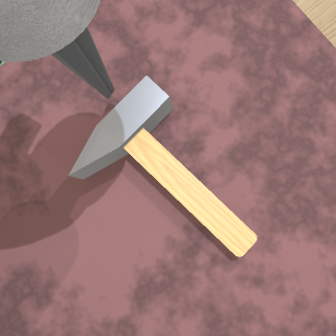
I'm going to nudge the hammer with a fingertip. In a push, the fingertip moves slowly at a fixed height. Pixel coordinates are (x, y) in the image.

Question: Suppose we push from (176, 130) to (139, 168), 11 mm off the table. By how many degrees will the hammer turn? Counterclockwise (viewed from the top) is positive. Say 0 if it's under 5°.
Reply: -38
